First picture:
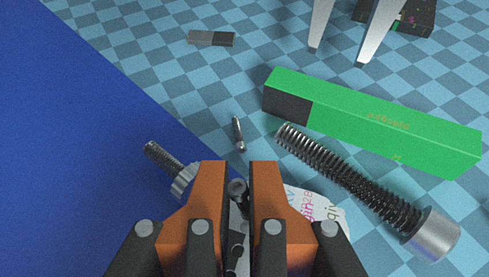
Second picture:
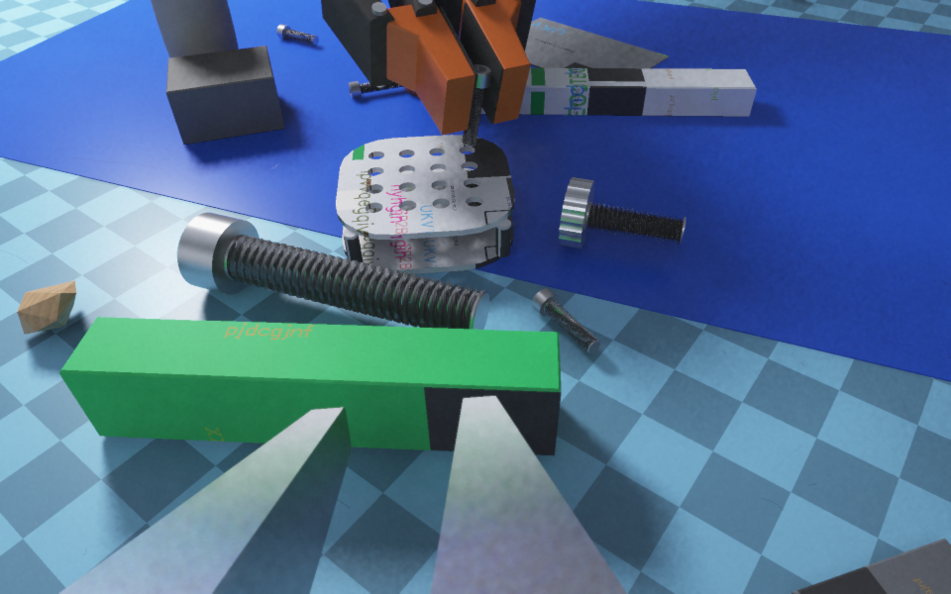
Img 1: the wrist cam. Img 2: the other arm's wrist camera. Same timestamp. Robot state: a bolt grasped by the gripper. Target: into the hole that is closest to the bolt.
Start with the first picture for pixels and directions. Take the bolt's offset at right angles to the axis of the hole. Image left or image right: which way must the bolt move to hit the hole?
Image left

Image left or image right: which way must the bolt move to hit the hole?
Image left

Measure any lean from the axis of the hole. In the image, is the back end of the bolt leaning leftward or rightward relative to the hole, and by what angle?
Leftward, 9°

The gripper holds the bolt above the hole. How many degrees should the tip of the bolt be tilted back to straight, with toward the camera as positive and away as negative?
-3°

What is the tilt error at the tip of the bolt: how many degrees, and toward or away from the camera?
3° toward the camera
